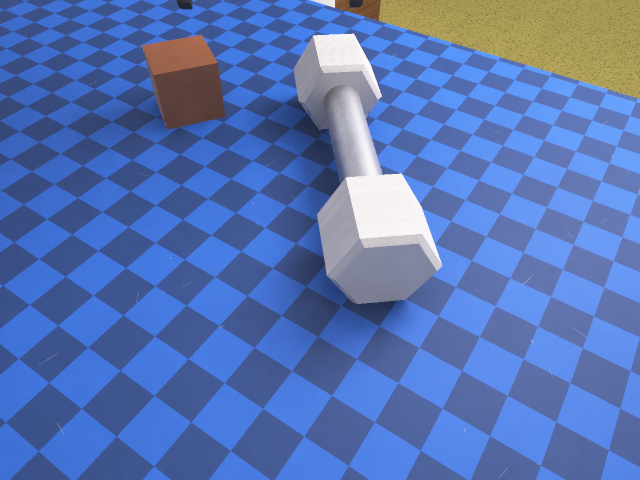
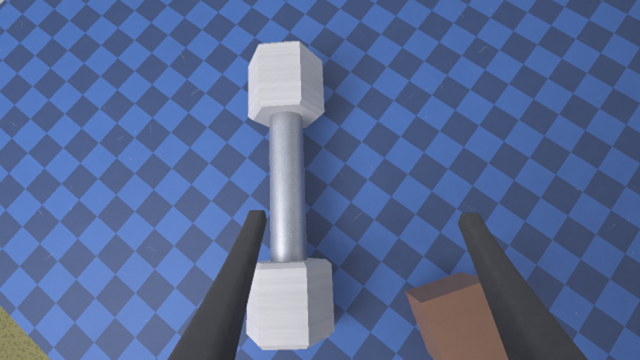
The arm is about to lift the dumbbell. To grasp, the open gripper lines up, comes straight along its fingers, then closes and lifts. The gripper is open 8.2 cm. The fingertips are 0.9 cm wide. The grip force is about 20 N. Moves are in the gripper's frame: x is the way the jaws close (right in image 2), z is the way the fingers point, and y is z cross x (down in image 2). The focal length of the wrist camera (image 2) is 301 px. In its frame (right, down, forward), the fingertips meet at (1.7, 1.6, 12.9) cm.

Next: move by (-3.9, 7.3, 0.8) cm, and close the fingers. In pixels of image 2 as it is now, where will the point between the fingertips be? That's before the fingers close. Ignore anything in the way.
(288, 291)

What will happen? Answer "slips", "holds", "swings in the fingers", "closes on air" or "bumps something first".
slips

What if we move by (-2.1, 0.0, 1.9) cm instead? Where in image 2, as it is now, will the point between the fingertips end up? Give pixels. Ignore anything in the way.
(314, 188)

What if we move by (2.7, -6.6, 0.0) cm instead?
(467, 55)

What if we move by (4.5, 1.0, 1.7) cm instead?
(450, 207)

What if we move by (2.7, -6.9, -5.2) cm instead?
(591, 142)
